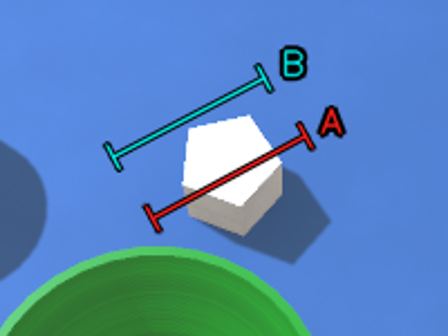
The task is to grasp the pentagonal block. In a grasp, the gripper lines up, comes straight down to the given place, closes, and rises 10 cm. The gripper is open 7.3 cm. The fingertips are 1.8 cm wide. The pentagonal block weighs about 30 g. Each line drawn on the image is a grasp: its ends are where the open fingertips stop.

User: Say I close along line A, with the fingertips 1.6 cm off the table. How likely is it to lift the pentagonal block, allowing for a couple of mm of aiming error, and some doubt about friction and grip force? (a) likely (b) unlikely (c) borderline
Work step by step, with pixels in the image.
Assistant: Open fingertips: [152, 218] and [305, 136]
Way in: clear.
The fingers overlap it by 1.5 cm from their tips.
Width at the pads: 3.8 cm
Once gripped, the pads press on it head-on.
Weight: about 30 g
Center of mass: [230, 175], 0.1 cm horizontally from the middle of where it's gripped
The pads can hold that.
Answer: a
